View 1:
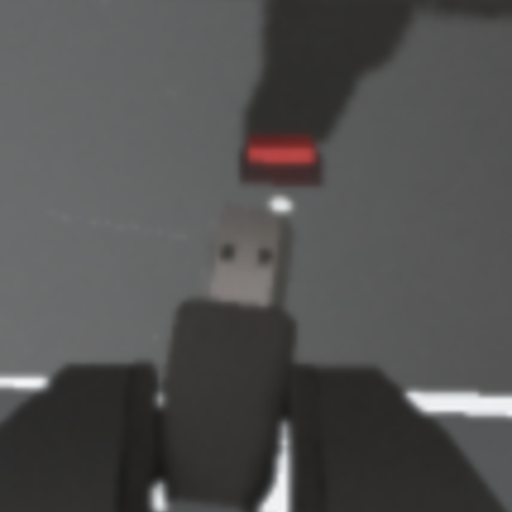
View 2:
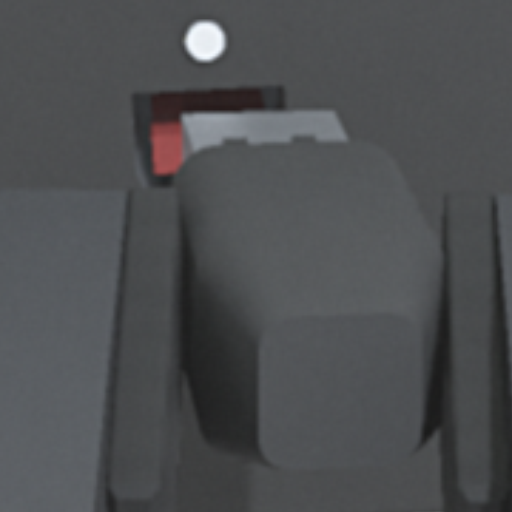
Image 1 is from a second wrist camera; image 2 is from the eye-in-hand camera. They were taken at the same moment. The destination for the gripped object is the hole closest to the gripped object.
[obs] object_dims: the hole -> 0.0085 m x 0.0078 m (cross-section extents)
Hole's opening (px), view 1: (280, 161)
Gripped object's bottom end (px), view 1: (253, 227)
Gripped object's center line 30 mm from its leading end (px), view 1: (209, 502)
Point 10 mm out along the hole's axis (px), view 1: (274, 243)
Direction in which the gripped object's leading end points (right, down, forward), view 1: [0.12, -0.89, 0.44]
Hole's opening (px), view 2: (211, 156)
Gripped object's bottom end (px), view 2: (257, 177)
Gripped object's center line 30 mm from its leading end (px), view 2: (335, 377)
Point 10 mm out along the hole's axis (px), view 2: (217, 216)
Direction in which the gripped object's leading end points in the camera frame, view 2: [-0.17, -0.35, 0.92]
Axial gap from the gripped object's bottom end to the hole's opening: 7.4 mm
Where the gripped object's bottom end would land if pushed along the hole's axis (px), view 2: (251, 134)
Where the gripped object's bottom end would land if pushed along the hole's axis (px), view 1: (258, 167)
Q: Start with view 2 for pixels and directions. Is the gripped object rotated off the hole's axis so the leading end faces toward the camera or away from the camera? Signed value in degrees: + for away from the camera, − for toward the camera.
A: 1.2
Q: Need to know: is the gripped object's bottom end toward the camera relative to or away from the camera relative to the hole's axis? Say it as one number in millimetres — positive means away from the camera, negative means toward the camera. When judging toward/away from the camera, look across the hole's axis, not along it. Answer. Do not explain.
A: -1.0
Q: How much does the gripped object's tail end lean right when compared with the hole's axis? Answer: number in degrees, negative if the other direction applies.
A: 4.1
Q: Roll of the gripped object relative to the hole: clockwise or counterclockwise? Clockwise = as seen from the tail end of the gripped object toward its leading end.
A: Clockwise
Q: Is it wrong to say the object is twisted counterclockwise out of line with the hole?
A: Yes
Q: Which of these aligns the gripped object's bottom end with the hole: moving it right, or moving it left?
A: Left
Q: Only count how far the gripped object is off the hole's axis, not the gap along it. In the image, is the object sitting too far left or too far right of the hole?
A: Right
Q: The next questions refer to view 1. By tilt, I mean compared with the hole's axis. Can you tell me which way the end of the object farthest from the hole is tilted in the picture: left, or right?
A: Left
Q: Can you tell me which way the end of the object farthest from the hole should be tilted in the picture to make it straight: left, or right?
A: Right
